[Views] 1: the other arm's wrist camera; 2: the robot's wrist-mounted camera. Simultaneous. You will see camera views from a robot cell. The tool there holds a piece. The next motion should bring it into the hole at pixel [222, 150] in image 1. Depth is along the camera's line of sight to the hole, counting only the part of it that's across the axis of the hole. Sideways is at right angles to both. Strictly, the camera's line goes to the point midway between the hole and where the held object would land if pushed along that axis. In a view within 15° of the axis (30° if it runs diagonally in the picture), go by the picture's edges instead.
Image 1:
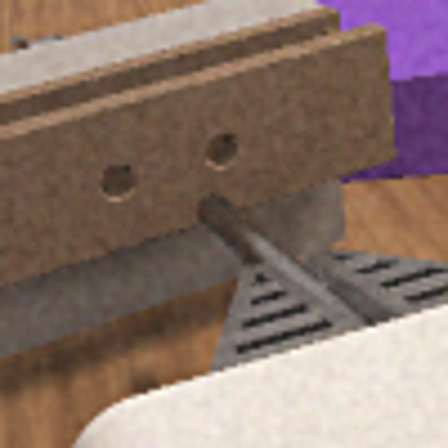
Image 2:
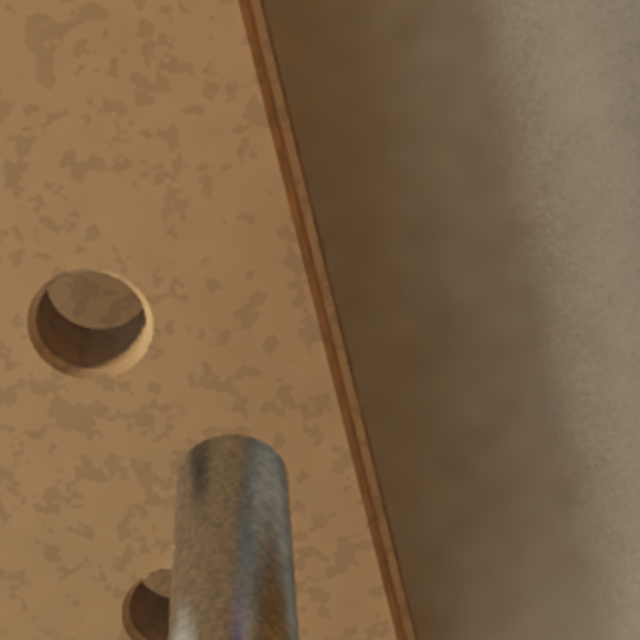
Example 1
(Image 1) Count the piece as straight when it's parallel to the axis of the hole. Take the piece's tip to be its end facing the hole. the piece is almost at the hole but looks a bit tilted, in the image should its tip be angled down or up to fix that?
its tip should be angled down.

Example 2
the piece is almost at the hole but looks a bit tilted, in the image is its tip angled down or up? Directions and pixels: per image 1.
its tip is angled up.

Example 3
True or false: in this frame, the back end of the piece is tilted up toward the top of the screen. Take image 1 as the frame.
False

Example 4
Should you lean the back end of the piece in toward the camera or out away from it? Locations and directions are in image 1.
away

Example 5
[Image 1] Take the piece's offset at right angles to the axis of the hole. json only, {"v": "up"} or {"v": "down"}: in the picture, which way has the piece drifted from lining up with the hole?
{"v": "down"}
